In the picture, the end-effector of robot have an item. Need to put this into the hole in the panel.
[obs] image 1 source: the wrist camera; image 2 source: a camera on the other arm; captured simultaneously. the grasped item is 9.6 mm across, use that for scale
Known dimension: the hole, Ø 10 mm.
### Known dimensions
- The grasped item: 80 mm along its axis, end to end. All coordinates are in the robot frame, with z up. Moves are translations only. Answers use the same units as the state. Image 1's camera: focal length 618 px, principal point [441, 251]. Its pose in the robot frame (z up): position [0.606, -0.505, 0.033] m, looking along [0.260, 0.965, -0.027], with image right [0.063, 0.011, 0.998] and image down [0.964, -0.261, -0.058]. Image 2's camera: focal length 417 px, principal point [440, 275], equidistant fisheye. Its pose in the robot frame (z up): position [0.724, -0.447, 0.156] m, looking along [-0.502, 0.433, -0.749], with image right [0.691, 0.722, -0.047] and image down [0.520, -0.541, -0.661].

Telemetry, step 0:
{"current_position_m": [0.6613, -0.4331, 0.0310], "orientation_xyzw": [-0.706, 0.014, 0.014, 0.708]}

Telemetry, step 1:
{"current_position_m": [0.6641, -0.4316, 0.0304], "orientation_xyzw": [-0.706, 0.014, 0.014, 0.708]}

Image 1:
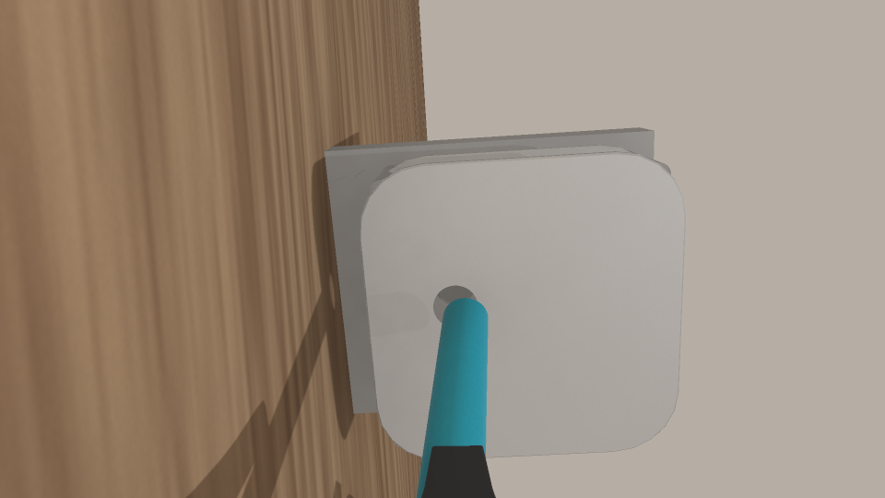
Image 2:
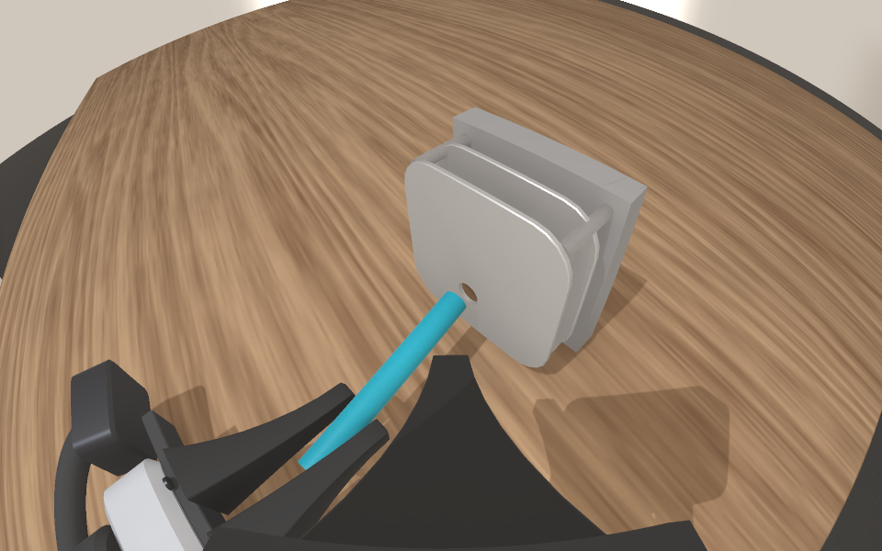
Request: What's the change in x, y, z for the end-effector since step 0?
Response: [0.0028, 0.0015, -0.0006]
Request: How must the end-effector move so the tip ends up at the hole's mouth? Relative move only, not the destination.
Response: [-0.0001, 0.0068, -0.0021]
